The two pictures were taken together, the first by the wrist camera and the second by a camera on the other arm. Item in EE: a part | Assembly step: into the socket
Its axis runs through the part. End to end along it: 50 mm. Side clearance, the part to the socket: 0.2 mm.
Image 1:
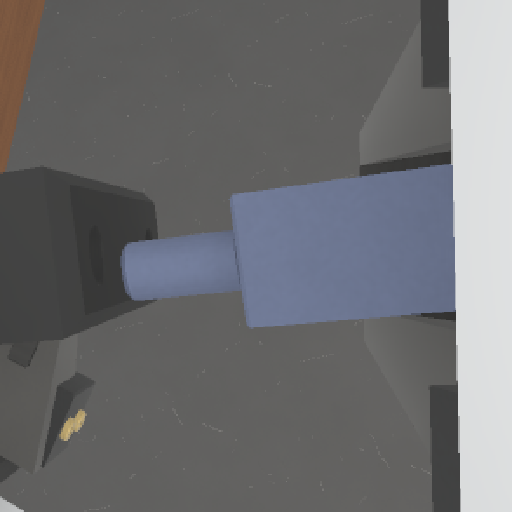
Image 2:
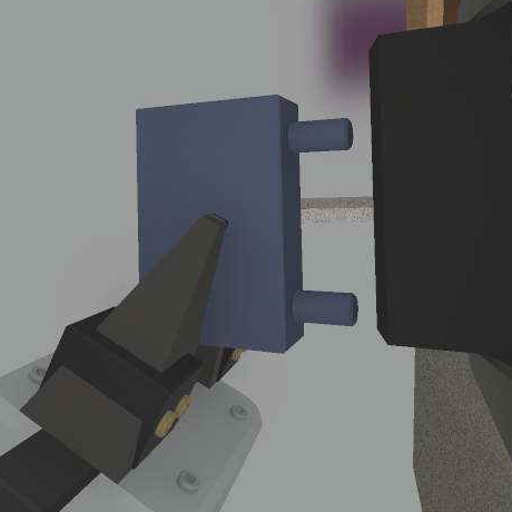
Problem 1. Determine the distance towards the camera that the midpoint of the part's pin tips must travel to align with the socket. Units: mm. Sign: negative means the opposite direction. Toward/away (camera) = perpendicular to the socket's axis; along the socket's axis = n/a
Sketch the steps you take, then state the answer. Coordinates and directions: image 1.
Image 1: leading end at [155, 266], socket at [128, 252]
Image 2: leading end at [352, 221], socket at [378, 188]
Let g be the gap along the axis, d the offset away from image 1's camera, and s the offset downward in image 1
s ≈ 2.5 mm
In image 1 it looks 3.5 mm out along the axis: 0.98 g + 0.21 d = 3.5
In image 2 it looks 6.9 mm across the axis (down is positive): -1.0 d = 6.9
Solving: g = 5.0 mm, d = -6.9 mm
Answer: -6.9

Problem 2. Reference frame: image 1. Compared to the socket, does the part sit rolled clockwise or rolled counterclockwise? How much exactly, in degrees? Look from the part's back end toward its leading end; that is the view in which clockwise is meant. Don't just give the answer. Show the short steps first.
Across its leading end, its midline runs from [152, 243] to [158, 290]
Matched to the socket, that would run from [152, 243] to [158, 290]
So it's rolled about 0°
Answer: 0°

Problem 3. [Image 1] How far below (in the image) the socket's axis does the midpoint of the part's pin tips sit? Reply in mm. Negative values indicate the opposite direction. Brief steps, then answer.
Leading end at [155, 266], socket at [128, 252]
Gap along the axis ≈ 5.1 mm
Pushed straight in, it lands at [120, 270]
Its miss has a component of 17.2 px down in the image
Scale that way ≈ 6.82 px/mm
Offset = 17.2 / 6.82 = 2.5 mm
Answer: 2.5

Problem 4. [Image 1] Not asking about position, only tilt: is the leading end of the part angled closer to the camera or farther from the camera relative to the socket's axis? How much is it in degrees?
0°

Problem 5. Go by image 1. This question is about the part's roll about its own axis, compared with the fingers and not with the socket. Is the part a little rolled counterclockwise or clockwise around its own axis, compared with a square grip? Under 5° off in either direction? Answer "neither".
neither
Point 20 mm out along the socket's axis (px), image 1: [266, 236]
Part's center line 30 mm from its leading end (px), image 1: [389, 240]
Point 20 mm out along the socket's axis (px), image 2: [289, 190]
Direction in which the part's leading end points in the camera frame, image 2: [0.91, -0.03, -0.40]
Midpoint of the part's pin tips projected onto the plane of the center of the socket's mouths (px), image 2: [377, 221]

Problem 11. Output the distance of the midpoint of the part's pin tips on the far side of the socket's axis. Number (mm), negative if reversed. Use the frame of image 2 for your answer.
-2.3

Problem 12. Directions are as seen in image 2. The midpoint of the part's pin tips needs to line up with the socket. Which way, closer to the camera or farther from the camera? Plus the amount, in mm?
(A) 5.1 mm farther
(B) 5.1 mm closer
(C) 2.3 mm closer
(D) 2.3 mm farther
D
